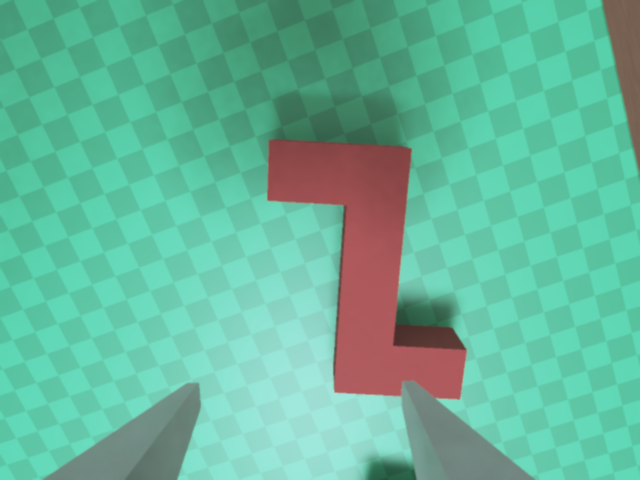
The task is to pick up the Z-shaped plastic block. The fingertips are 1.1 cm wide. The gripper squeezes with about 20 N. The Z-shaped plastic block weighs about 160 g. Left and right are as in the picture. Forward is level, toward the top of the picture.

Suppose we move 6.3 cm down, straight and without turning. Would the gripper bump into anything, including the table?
No
